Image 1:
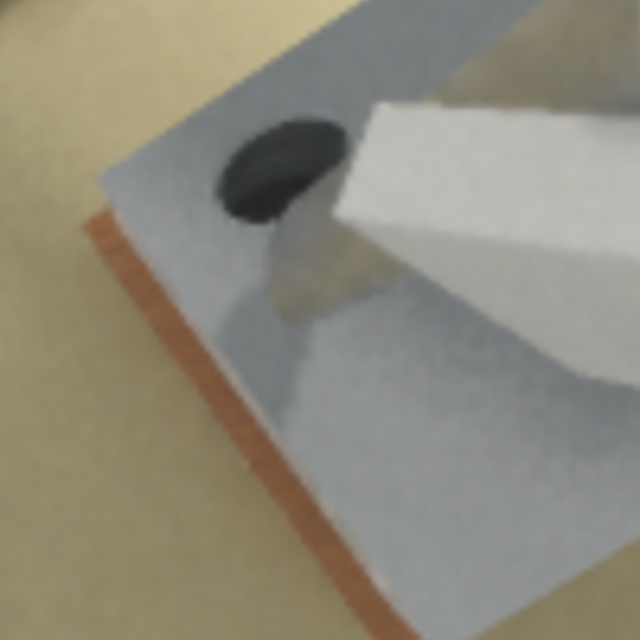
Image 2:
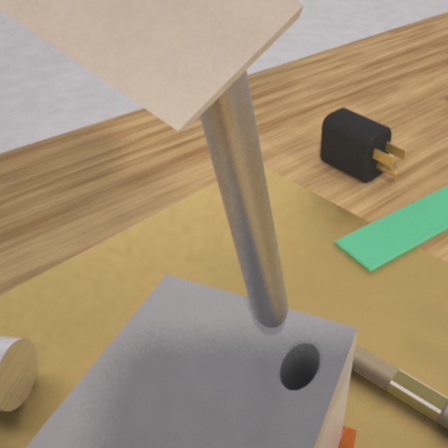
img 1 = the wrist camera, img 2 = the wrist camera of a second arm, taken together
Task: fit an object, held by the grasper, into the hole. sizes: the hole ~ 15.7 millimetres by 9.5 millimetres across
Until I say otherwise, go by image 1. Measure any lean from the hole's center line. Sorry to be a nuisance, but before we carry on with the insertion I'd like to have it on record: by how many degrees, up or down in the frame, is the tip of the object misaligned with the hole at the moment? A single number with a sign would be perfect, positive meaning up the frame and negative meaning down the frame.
-2°
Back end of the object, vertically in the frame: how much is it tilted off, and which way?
2°, up
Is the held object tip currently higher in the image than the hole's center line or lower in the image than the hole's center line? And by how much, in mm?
Lower, 11.0 mm
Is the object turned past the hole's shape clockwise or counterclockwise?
counterclockwise
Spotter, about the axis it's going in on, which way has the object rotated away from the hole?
Counterclockwise
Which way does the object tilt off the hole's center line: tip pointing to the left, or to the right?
Left
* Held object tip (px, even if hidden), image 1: (314, 255)
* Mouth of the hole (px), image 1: (284, 169)
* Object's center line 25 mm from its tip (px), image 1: (378, 215)
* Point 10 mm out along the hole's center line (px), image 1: (286, 155)
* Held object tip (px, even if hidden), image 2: (269, 304)
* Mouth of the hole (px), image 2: (300, 364)
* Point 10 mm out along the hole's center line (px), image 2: (301, 338)
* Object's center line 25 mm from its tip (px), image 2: (254, 237)
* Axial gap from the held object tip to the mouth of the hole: 13.9 mm
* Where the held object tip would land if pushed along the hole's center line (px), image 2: (269, 340)
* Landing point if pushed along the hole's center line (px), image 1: (308, 268)
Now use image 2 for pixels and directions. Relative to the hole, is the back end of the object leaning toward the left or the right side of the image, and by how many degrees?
Toward the left side, 7 degrees
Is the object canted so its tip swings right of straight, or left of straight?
Right
